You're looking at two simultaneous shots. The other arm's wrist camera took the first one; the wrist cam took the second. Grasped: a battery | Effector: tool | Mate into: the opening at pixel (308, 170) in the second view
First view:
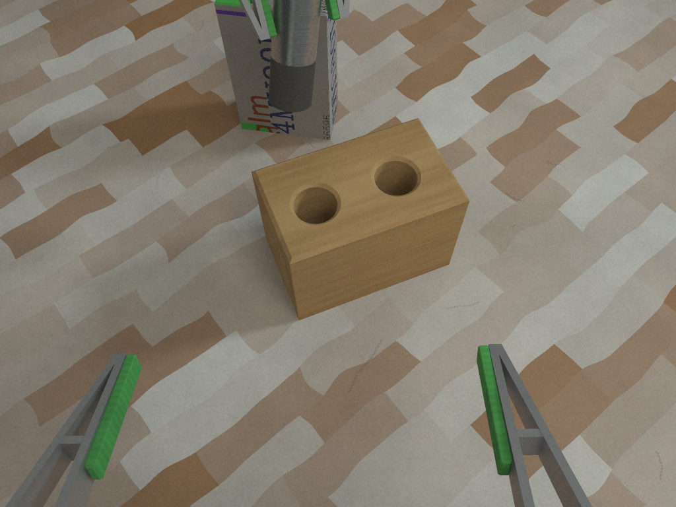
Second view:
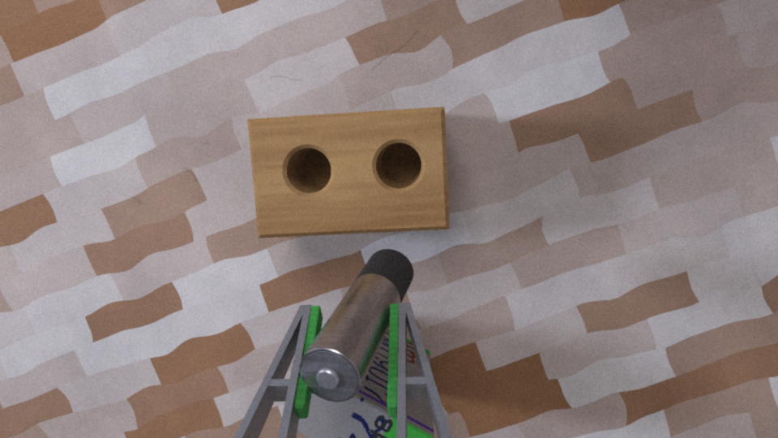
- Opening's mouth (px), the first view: (396, 175)
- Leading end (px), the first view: (290, 102)
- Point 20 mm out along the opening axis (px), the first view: (400, 137)
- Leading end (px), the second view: (390, 269)
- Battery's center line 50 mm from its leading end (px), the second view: (328, 376)
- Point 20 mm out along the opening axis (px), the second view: (293, 174)
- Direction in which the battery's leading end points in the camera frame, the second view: [0.28, -0.38, 0.88]
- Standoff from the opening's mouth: 0.0168 m
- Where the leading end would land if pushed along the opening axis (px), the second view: (393, 258)
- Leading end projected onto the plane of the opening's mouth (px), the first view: (293, 135)
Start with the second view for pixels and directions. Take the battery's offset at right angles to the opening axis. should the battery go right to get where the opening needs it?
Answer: no
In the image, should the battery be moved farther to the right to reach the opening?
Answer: No
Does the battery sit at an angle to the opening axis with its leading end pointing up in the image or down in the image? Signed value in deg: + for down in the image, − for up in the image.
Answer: -14
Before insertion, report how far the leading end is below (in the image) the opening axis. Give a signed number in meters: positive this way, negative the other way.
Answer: 0.0287
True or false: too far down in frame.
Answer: True
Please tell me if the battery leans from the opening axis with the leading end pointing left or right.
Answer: Right
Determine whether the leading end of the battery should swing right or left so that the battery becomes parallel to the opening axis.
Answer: Left
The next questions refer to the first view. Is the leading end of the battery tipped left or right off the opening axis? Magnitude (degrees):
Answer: Left, 7°
